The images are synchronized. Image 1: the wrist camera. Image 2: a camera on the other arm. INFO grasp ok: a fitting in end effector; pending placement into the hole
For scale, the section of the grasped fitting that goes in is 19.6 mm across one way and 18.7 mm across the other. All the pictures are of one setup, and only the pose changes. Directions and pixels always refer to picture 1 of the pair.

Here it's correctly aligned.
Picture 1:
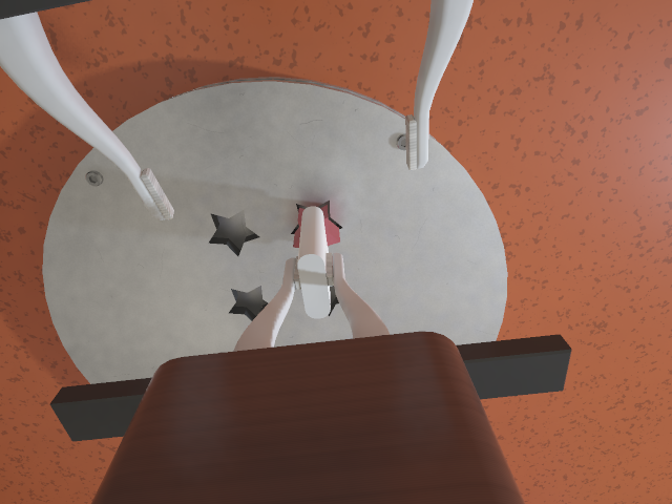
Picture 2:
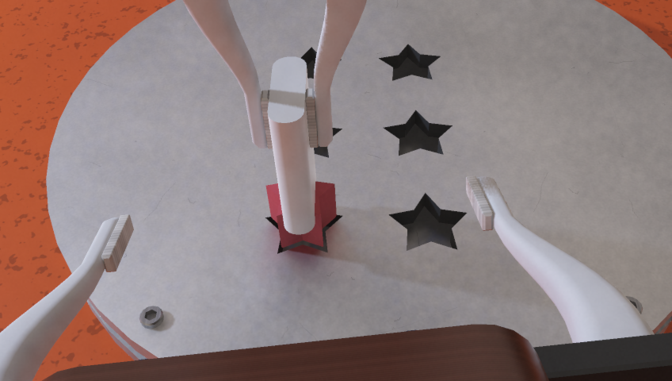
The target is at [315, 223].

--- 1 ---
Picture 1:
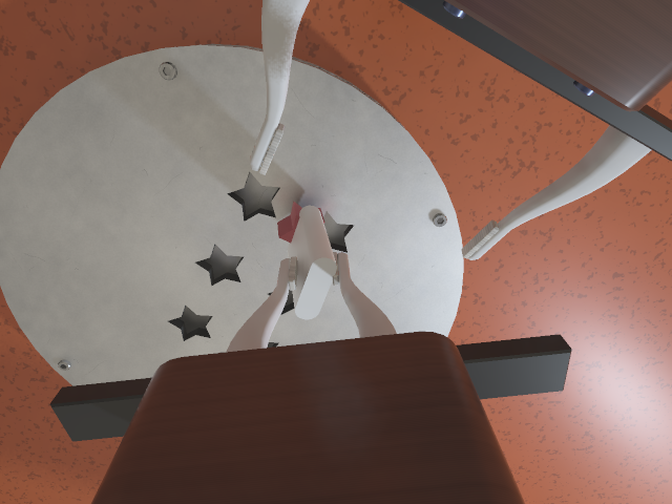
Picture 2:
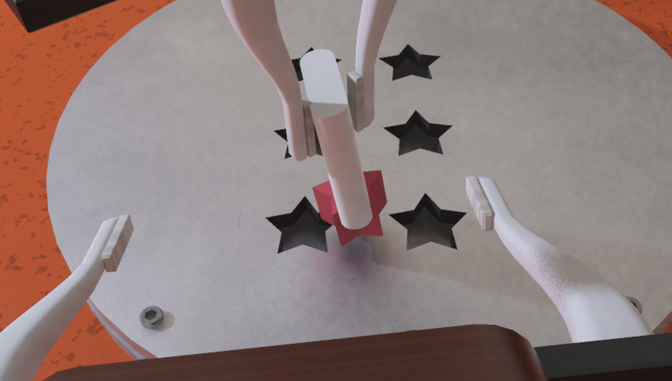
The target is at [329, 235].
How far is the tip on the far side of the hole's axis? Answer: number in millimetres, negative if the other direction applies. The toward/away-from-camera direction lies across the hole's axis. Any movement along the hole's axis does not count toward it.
-9
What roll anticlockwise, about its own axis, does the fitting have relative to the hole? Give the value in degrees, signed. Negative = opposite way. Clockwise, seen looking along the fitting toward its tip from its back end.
10
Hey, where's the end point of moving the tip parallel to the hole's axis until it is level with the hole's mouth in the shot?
[301, 215]

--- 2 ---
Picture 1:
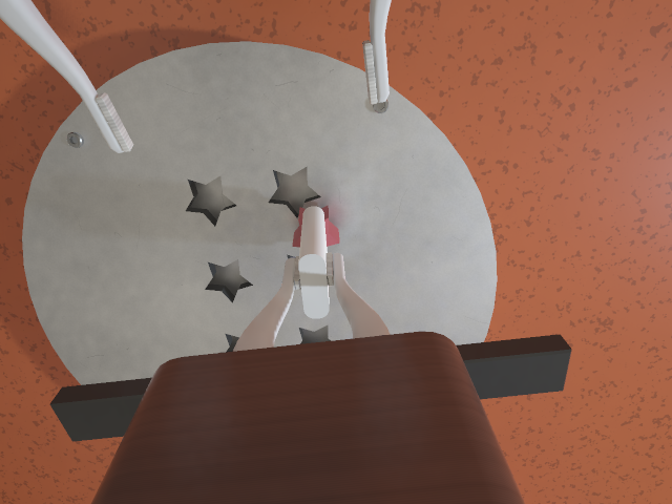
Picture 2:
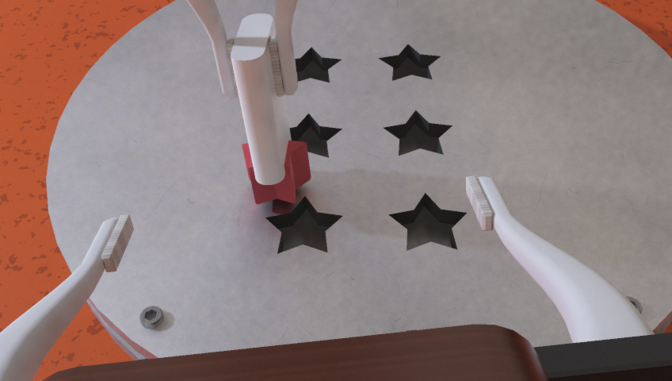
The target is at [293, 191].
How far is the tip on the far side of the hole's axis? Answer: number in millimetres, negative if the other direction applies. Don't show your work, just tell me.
10
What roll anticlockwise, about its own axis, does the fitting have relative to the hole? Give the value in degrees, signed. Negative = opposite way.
-3
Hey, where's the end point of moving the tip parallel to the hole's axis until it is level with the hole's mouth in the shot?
[315, 222]

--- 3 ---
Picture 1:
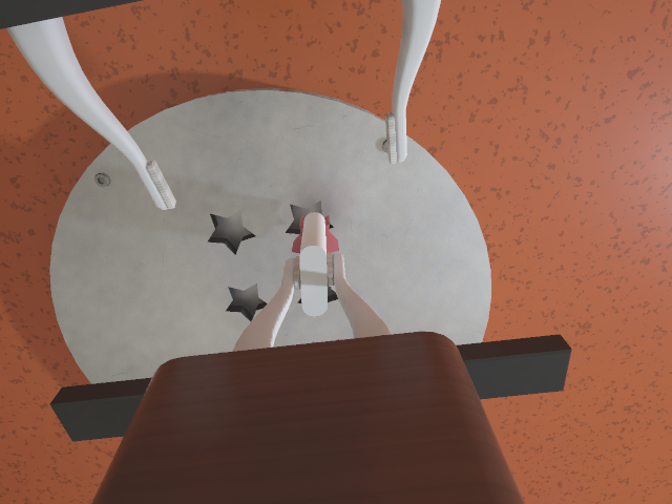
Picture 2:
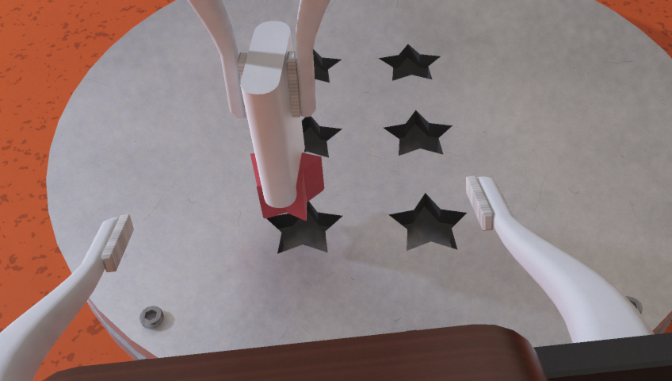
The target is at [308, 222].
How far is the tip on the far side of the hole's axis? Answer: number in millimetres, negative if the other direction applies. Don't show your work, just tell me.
0
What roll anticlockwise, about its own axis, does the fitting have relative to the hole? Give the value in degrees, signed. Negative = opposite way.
-6
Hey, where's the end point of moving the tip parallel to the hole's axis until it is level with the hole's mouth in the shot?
[315, 223]

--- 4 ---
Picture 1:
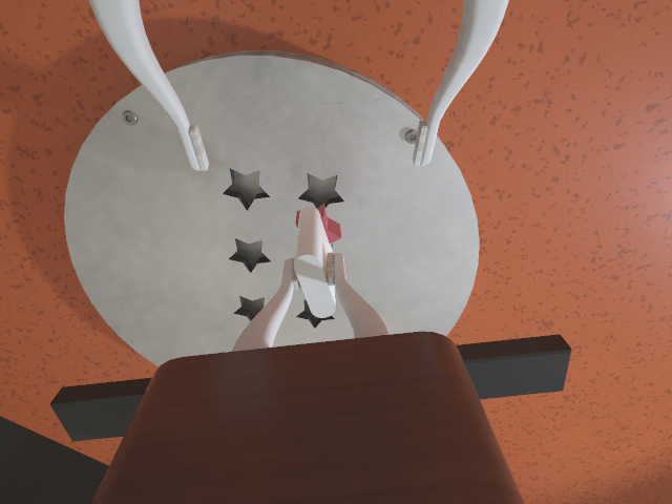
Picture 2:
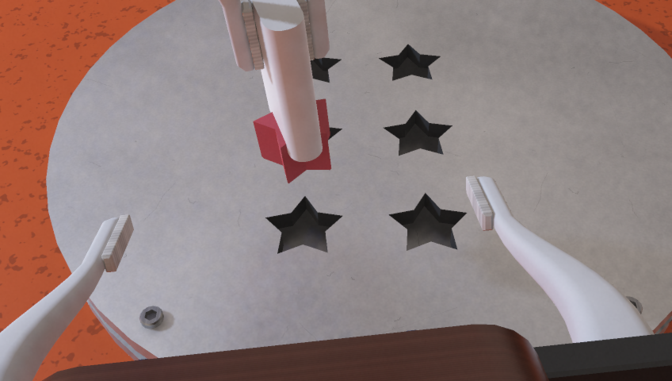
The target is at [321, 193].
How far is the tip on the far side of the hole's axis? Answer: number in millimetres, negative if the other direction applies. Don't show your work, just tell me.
2
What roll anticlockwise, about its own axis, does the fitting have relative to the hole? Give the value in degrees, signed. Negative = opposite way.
20
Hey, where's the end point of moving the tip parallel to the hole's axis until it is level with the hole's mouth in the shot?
[319, 196]

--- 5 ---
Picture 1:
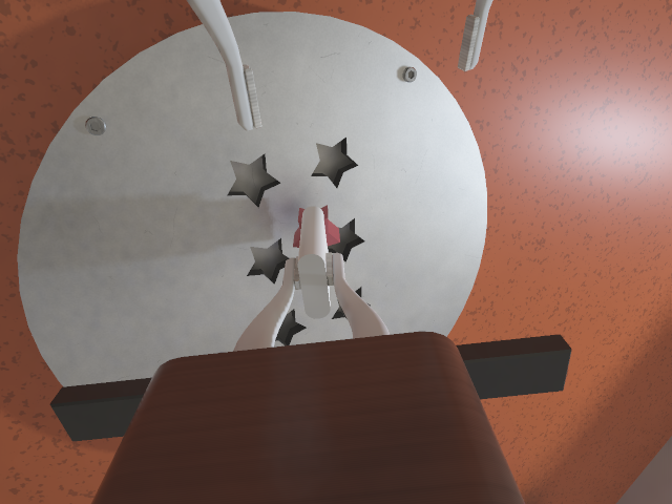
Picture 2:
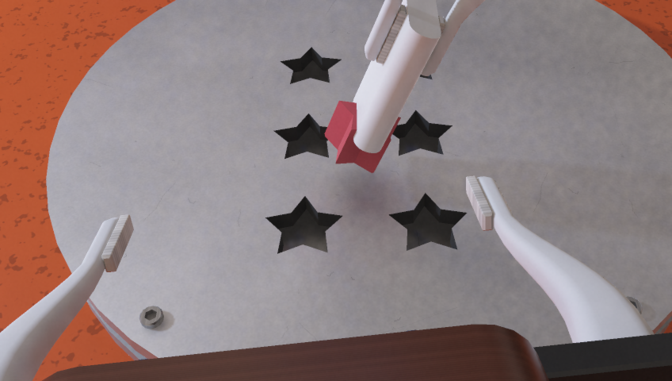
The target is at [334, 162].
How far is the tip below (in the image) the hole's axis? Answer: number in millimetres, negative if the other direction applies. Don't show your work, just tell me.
24
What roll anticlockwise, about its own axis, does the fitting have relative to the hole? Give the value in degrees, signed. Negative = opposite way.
-1
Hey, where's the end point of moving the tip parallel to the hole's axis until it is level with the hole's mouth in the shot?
[308, 216]
